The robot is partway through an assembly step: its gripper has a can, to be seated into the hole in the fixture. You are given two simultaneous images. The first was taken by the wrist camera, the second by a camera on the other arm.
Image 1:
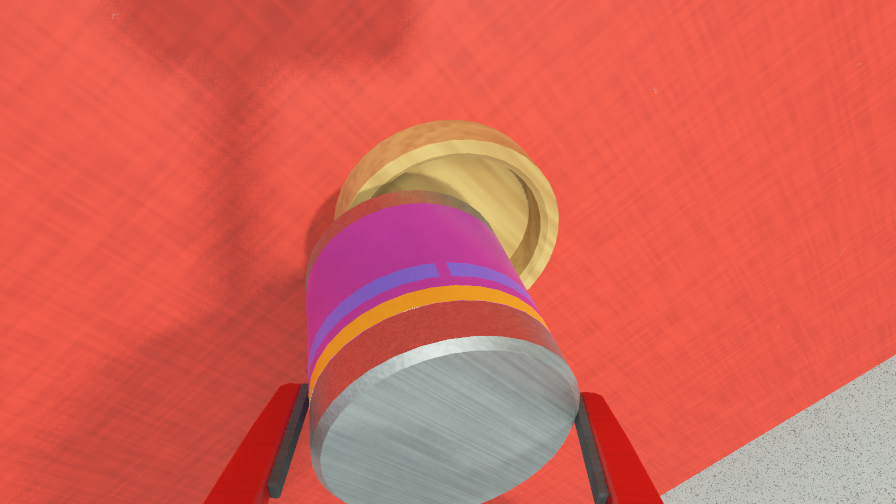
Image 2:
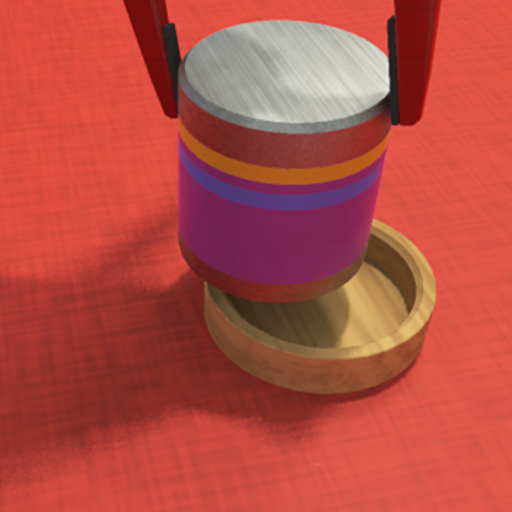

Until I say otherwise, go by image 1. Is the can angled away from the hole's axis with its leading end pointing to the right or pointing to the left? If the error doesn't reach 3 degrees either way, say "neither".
neither
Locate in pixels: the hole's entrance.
[452, 246]
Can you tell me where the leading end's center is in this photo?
[406, 273]
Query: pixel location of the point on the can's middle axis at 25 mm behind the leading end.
[420, 323]
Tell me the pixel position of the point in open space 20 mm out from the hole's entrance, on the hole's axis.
[467, 281]
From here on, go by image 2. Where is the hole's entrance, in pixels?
[319, 274]
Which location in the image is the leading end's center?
[271, 242]
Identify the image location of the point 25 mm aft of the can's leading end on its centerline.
[276, 183]
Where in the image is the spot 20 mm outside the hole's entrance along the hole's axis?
[326, 229]
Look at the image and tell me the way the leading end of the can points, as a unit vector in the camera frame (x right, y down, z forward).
[0.01, 0.71, 0.70]
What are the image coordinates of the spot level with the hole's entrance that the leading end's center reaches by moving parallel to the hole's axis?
[269, 262]
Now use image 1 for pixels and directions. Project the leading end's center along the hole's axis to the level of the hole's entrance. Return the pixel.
[401, 257]
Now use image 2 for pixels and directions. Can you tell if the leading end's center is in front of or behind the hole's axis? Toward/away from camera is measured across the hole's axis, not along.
Behind
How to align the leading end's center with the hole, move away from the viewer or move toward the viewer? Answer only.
Toward
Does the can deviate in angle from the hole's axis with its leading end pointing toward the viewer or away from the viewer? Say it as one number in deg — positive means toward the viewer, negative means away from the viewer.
0
